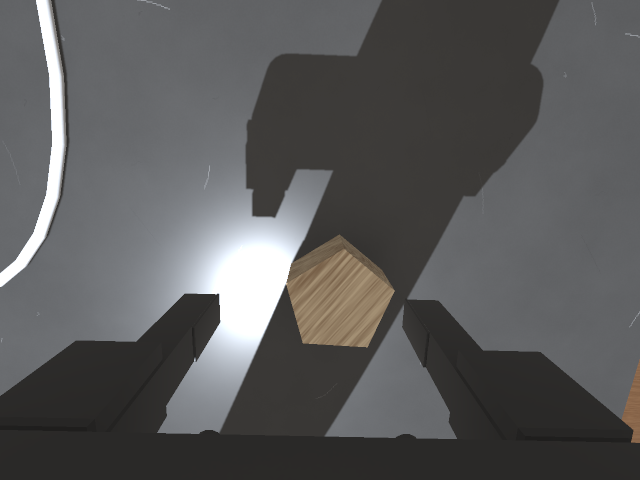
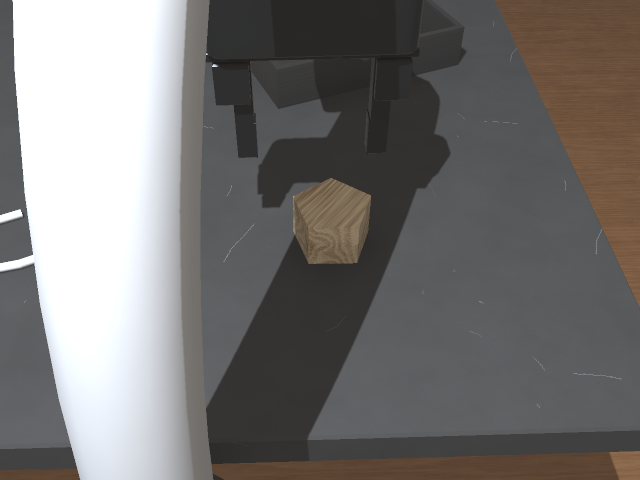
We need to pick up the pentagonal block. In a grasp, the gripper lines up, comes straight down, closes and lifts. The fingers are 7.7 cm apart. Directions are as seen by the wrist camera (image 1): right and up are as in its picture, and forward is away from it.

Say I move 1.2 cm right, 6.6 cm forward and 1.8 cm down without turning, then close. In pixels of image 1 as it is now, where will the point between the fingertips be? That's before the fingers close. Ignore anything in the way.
(334, 317)

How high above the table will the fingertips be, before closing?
1.7 cm

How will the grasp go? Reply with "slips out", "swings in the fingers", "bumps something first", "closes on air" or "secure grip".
secure grip
